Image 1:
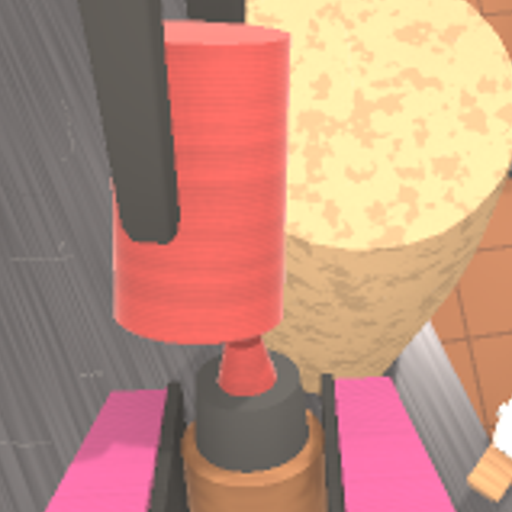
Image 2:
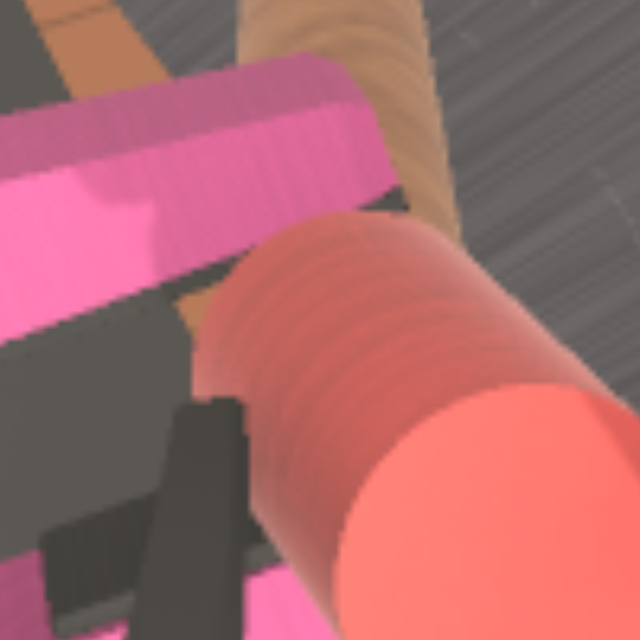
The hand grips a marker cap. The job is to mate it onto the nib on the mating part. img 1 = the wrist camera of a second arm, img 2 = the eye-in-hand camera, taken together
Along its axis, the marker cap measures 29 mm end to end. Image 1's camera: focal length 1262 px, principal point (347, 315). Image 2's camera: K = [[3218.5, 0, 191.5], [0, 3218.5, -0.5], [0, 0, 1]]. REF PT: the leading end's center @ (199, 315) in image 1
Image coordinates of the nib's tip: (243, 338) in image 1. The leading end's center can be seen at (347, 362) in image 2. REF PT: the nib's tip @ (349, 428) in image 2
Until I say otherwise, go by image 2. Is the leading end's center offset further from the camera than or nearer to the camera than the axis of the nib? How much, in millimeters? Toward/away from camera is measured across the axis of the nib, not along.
nearer, 4.6 mm
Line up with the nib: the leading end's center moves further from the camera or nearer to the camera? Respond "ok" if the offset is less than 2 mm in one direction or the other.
further
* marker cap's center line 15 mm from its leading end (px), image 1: (199, 172)
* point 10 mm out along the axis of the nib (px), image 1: (236, 255)
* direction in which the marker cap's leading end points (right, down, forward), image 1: [-0.04, 0.94, 0.33]
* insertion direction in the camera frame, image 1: [0.03, 0.83, 0.56]
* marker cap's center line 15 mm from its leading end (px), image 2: (430, 460)
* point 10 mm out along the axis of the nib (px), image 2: (352, 496)
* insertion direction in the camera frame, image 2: [0.03, -0.22, 0.98]
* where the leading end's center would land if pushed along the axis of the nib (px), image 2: (346, 348)
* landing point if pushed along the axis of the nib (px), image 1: (201, 334)
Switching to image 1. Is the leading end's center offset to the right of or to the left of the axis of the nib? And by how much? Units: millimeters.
left, 4.3 mm
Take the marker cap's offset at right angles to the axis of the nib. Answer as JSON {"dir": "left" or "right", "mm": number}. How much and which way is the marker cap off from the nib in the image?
{"dir": "left", "mm": 4.3}
